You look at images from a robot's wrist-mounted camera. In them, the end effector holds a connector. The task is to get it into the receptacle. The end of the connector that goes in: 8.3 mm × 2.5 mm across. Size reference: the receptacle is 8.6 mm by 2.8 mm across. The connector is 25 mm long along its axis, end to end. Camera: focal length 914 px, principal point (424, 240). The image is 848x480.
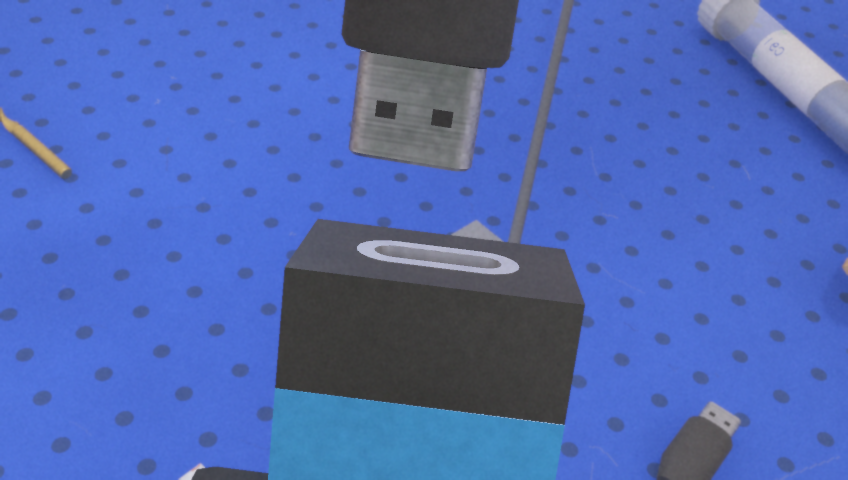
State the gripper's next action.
Twist the connector 2.8° counterclockwise, as seen from its back end. Shift the connector 2.7 mm right and 1.1 mm to the near side. Then push it straight in.

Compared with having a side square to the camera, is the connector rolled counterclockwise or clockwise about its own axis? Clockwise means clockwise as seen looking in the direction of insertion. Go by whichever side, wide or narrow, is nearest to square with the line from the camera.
clockwise

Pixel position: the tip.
(409, 160)

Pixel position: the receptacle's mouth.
(438, 257)

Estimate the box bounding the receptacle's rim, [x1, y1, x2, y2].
[374, 246, 500, 268]

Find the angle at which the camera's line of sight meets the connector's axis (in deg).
78.2

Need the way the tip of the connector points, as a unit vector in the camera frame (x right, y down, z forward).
[-0.14, 0.95, 0.29]

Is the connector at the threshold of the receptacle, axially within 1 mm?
no

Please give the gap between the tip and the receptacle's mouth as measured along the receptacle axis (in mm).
6.1

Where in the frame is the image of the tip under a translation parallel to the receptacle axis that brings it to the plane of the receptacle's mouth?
(399, 248)

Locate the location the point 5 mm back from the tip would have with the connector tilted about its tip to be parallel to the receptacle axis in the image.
(417, 85)
